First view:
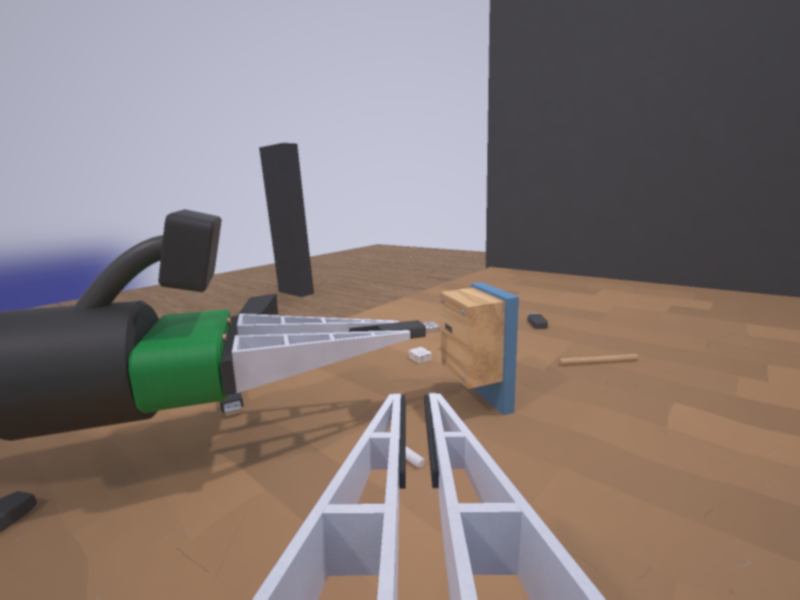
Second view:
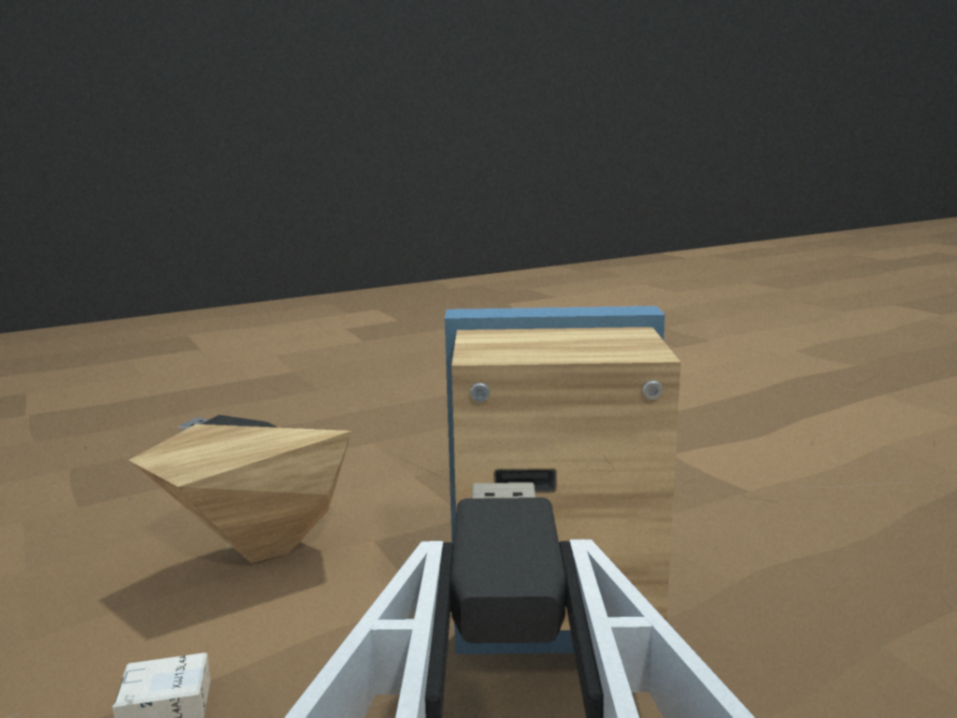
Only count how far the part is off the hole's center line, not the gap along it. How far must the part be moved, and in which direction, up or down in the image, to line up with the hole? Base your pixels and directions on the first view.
3 mm down
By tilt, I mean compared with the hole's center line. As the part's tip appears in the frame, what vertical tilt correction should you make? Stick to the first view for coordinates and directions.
Tip tilted up
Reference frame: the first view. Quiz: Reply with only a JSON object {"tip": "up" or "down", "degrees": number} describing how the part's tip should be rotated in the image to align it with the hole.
{"tip": "up", "degrees": 2.4}
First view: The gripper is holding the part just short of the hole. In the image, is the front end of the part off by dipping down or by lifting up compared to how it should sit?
down
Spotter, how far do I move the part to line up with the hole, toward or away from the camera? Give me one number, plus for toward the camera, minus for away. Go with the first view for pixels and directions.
+4 mm
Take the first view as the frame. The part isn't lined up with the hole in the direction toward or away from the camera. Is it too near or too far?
Too far
